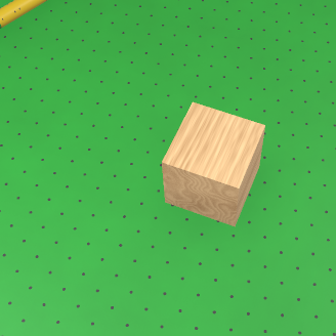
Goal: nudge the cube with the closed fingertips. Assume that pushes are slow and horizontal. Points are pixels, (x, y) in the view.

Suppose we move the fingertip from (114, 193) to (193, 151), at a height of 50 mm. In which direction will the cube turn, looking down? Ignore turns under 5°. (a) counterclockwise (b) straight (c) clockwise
c
